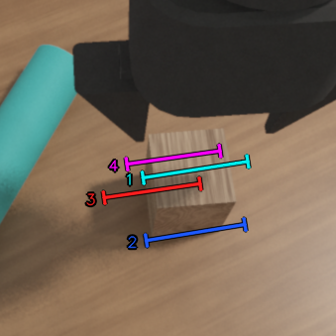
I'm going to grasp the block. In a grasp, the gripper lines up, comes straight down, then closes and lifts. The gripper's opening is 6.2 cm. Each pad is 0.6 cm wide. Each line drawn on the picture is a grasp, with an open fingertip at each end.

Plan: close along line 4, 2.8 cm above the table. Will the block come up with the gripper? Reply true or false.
true
